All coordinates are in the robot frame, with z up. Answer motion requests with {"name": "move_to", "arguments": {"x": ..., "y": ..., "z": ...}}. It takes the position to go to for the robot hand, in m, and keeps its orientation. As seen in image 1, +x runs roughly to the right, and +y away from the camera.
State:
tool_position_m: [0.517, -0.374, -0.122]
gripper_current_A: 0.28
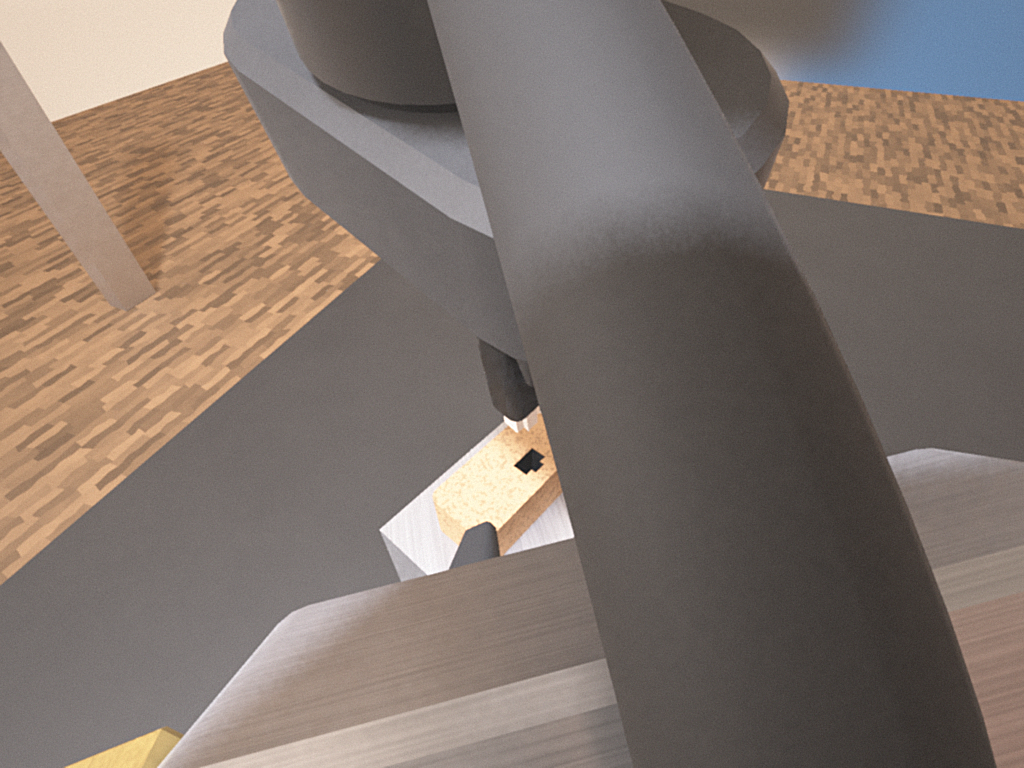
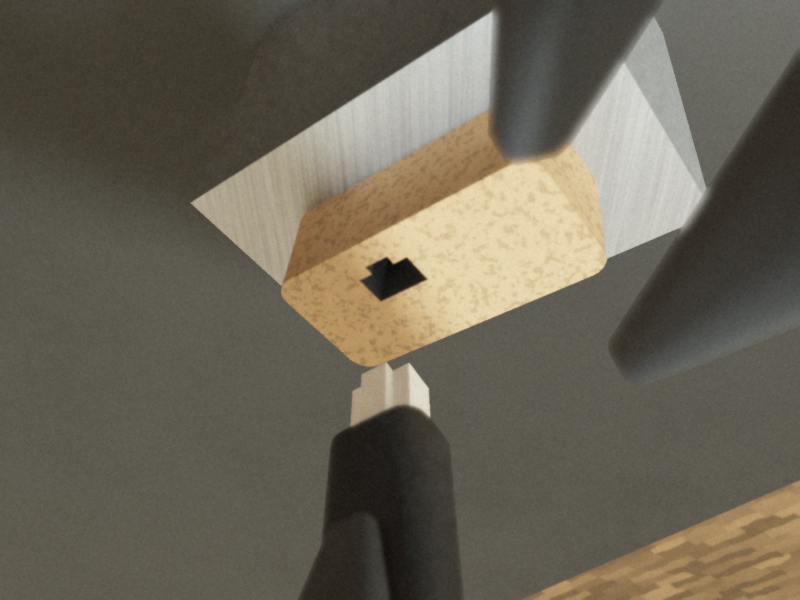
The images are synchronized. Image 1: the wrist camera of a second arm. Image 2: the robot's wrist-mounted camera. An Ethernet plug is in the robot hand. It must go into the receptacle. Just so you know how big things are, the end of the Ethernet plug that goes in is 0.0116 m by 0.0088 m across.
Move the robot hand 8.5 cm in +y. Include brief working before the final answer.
Now at [0.517, -0.374, -0.122]
Move by [0.000, 0.085, 0.000]
x: 0.517 + 0.000 = 0.517
y: -0.374 + 0.085 = -0.289
z: -0.122 + 0.000 = -0.122
Final answer: {"name": "move_to", "arguments": {"x": 0.517, "y": -0.289, "z": -0.122}}
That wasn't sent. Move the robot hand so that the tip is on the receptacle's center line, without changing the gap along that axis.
{"name": "move_to", "arguments": {"x": 0.519, "y": -0.374, "z": -0.122}}
